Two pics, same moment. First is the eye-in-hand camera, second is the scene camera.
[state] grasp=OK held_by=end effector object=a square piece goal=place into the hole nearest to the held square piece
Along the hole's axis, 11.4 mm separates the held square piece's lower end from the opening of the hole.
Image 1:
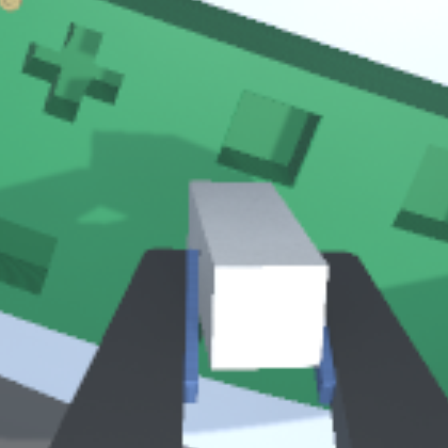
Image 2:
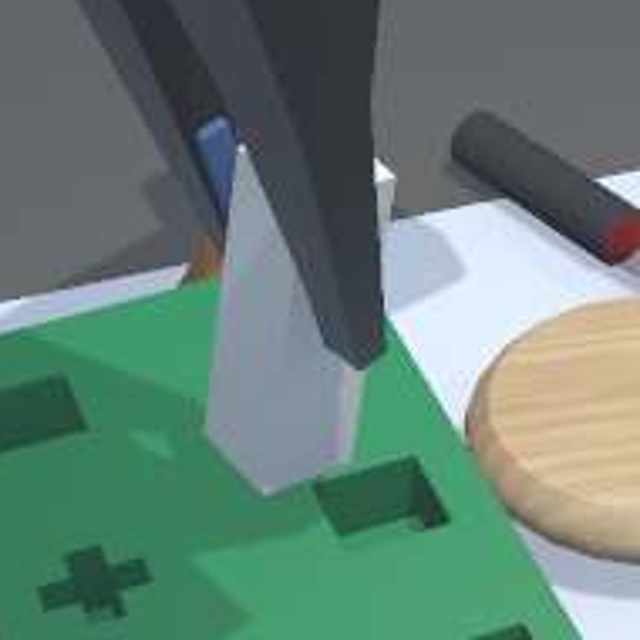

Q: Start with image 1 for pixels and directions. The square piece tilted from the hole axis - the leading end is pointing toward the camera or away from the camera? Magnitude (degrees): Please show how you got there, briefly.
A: Leading end at x=228, y=220
30 mm back along its center line: x=250, y=273
If it were straight, that would be at x=230, y=302
The difference has a component of 25.8 px toward the camera
At about 5.64 px/mm, that's 25.8 / 5.64 = 4.6 mm
Its tail end leans asin(4.6 / 30) = 9° that way, so its leading end points away from the camera
Answer: Away, 9°
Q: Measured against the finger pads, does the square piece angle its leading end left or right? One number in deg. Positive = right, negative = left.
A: -4
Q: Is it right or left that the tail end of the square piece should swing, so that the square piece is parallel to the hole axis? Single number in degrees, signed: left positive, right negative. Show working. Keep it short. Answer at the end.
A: Leading end at x=228, y=220
30 mm back along its center line: x=250, y=273
If it were straight, that would be at x=230, y=302
The difference has a component of 22.8 px right
At about 6.64 px/mm, that's 22.8 / 6.64 = 3.4 mm
Its tail end leans asin(3.4 / 30) = 7° that way, so its leading end points left
Answer: 7
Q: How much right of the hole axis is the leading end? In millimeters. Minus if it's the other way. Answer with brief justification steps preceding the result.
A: Leading end at x=228, y=220, hole at x=268, y=141
Gap along the axis ≈ 11.4 mm
Pushed straight in, it lands at x=228, y=195
Its miss has a component of 44.4 px left
Scale that way ≈ 5.17 px/mm
Offset = 44.4 / 5.17 = 8.6 mm
Answer: -8.6
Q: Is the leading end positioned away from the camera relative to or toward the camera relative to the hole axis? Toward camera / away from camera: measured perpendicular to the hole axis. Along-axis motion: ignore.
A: Away
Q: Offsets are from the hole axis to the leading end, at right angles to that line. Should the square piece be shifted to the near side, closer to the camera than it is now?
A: Yes
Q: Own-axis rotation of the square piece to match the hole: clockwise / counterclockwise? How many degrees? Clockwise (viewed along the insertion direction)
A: Clockwise, 17°
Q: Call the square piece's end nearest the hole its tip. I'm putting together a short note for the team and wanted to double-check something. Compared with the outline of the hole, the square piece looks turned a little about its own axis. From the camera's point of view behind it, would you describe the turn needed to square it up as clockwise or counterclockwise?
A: Clockwise
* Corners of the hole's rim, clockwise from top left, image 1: x=243, y=91, x=321, y=117, x=292, y=188, x=215, y=164
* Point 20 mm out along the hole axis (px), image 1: x=274, y=181
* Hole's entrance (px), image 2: x=380, y=501
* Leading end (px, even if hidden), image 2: x=276, y=450
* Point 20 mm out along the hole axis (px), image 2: x=371, y=392
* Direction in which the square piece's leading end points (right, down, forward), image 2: [-0.13, 0.84, 0.52]
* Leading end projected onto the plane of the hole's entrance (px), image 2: x=283, y=512
